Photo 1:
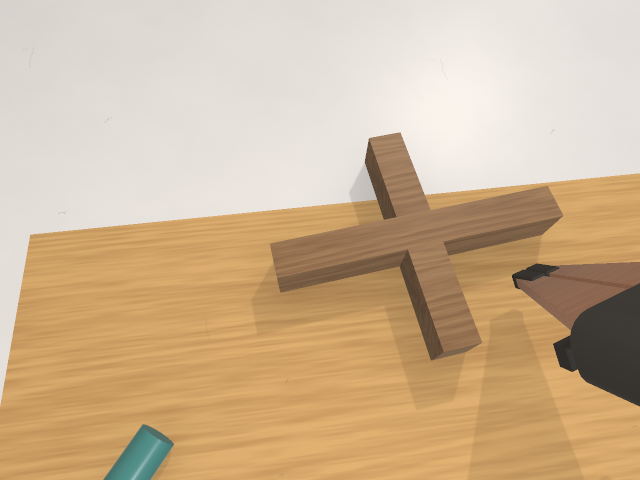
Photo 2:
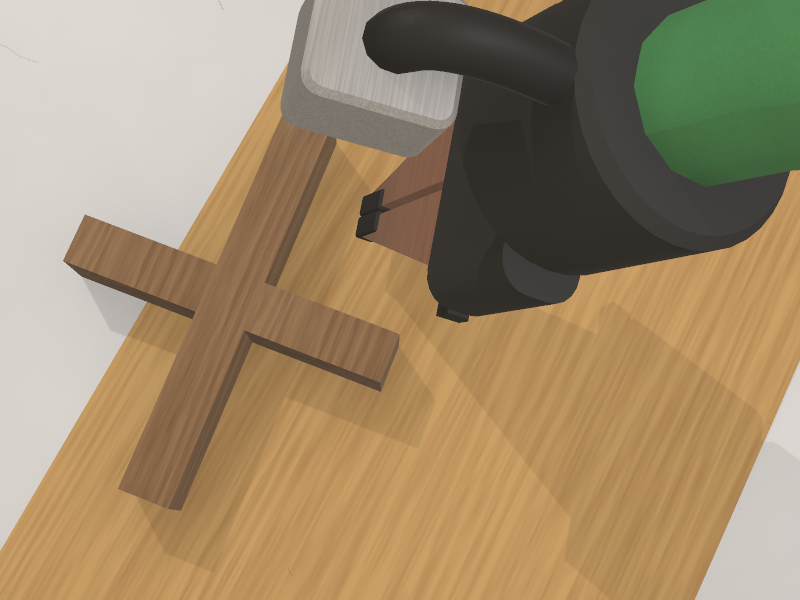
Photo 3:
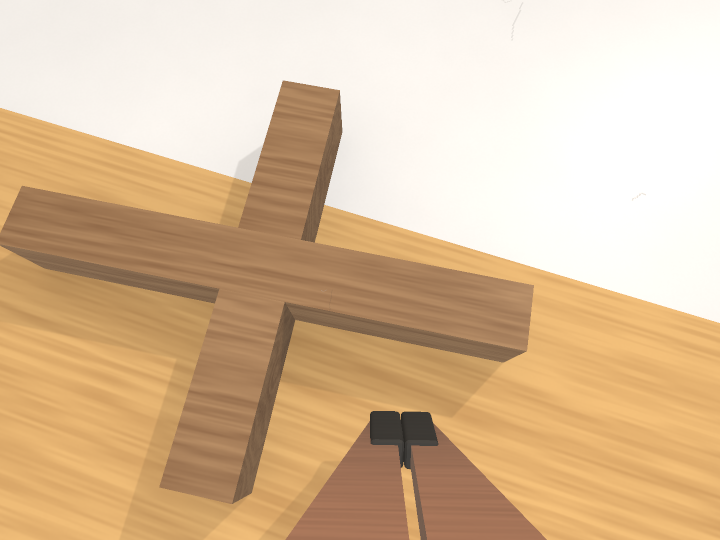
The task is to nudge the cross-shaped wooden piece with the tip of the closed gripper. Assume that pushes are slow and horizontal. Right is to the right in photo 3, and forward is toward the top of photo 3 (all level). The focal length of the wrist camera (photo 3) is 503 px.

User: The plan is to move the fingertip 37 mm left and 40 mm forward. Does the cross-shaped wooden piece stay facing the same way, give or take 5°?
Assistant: Yes.

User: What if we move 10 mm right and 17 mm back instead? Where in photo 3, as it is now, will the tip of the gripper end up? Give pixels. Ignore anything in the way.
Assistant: [444, 497]
